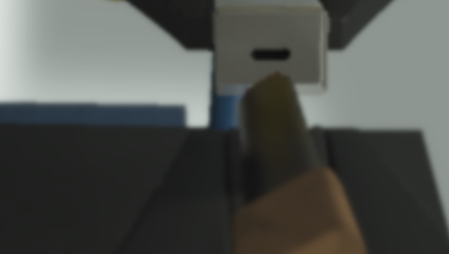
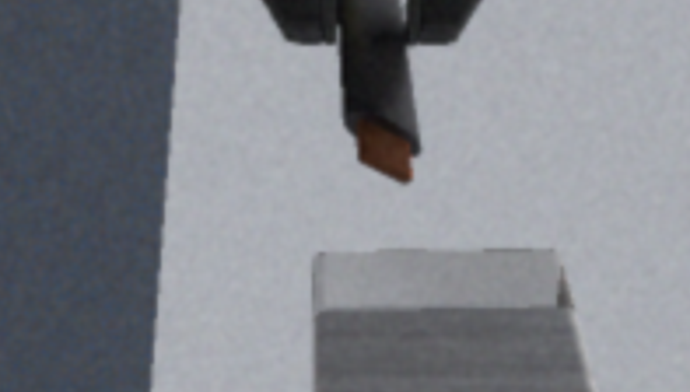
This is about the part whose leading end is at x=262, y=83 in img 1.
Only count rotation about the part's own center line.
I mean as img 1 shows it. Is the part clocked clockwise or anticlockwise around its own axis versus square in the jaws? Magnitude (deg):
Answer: anticlockwise, 31 deg
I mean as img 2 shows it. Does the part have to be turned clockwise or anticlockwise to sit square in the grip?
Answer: anticlockwise
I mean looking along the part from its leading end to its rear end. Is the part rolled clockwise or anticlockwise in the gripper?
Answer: clockwise
